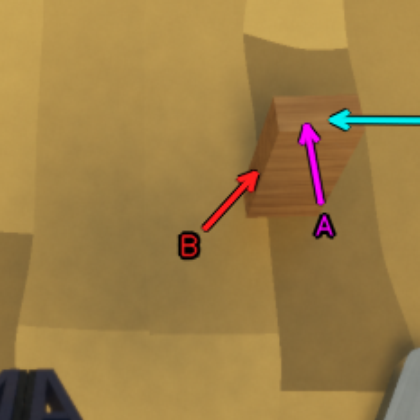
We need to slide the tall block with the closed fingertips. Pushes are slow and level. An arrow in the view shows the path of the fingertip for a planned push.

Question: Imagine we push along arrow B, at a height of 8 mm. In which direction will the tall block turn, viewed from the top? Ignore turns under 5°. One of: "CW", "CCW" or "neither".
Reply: CW
